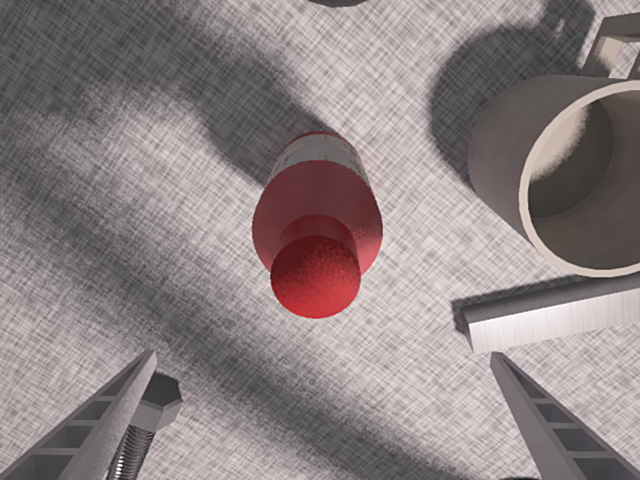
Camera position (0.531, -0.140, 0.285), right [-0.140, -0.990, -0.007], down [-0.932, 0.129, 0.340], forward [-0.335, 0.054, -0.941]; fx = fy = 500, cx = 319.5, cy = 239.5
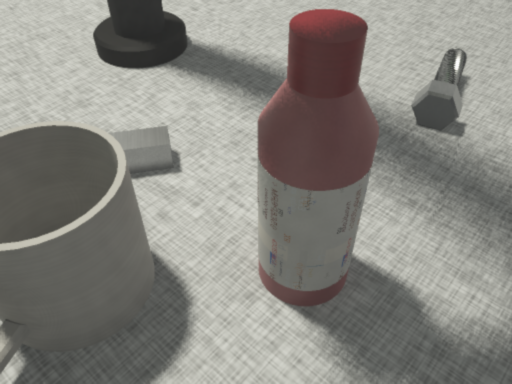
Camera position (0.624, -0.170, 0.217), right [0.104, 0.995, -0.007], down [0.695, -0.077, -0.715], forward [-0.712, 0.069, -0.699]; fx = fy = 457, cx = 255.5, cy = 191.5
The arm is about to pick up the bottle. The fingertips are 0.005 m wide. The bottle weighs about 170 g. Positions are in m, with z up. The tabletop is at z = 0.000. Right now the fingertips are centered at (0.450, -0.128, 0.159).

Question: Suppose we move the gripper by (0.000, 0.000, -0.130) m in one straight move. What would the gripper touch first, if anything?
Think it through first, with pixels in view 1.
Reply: Path of the gripper's tip: (322, 358) to (323, 222)
Height above the table: 0.159 m to 0.029 m
After 0.117 m, the body of the gripper hits the bottle at (331, 316).
Answer: The bottle
